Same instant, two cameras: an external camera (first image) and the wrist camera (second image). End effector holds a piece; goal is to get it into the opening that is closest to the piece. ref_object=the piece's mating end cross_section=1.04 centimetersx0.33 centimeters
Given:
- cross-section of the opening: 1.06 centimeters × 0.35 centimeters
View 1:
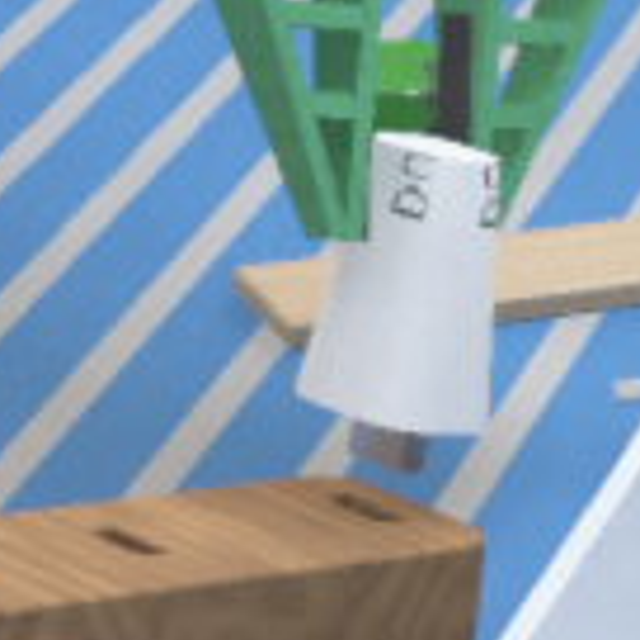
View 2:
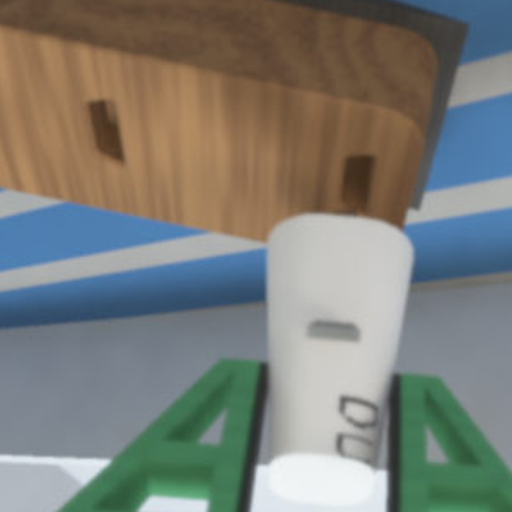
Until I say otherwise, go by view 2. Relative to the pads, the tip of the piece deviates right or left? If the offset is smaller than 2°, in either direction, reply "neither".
neither
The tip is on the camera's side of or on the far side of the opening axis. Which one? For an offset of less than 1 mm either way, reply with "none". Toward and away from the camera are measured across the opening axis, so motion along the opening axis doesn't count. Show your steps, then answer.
View 2: tip at (341, 233), opening at (355, 185)
View 1: tip at (381, 462), opening at (364, 508)
Let g be the gap along the axis, d the offset away from view 2's camera, and s the offset to the right in view 2
s ≈ -0.4 mm
In view 2 it looks 6.2 mm out along the axis: 0.73 g + 0.69 d = 6.2
In view 1 it looks 5.0 mm out along the axis: 0.96 g - 0.21 d + 0.17 s = 5.0
Solving: g = 5.9 mm, d = 2.8 mm
=> Far side
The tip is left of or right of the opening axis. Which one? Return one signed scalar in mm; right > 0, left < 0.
-0.4
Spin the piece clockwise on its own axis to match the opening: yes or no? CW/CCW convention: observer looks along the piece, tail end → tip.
Yes
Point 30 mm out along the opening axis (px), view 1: (388, 236)
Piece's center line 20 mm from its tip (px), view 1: (414, 280)
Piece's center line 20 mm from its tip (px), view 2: (330, 368)
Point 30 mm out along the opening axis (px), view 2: (311, 384)
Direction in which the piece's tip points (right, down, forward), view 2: [0.06, -0.88, 0.47]
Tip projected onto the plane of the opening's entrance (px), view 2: (349, 199)
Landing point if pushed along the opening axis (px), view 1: (376, 515)
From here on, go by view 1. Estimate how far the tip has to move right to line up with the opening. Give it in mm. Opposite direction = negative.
-1.4
